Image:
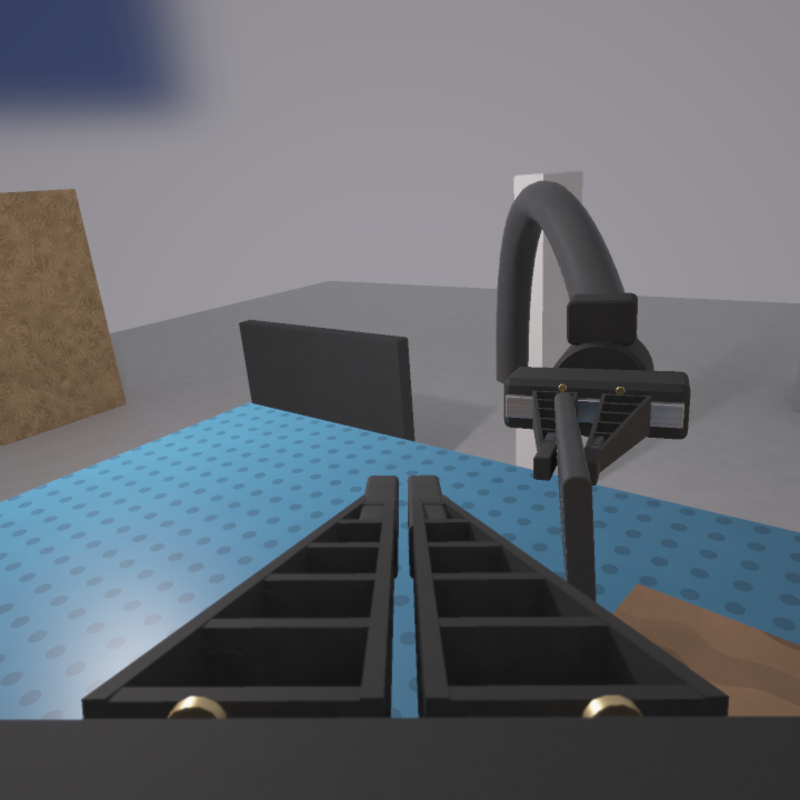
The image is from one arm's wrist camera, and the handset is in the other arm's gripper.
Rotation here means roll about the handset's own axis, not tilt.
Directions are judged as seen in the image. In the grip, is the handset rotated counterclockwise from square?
Yes
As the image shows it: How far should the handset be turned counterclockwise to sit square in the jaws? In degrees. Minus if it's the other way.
-3
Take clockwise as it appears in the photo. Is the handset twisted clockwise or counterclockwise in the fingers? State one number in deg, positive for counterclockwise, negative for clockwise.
3
